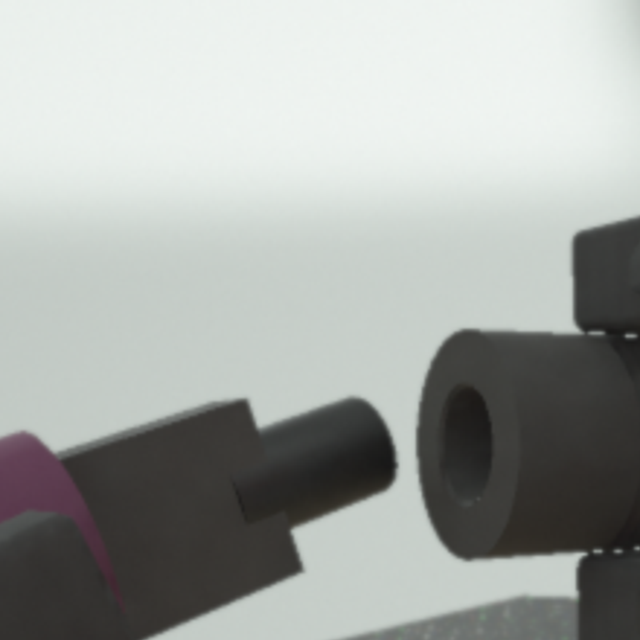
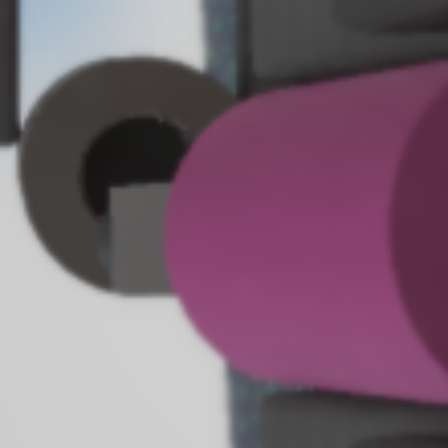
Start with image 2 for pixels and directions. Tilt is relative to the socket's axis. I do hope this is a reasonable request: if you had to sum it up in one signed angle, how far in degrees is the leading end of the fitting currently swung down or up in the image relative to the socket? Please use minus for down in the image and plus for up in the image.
-5°
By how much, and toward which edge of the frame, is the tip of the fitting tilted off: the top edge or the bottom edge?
5° toward the bottom edge
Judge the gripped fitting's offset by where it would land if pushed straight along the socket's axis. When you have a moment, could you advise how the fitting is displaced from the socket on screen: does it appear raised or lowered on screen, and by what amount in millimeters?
Lowered, 4 mm
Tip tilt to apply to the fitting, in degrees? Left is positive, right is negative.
-18°
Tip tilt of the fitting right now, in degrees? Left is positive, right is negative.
+18°
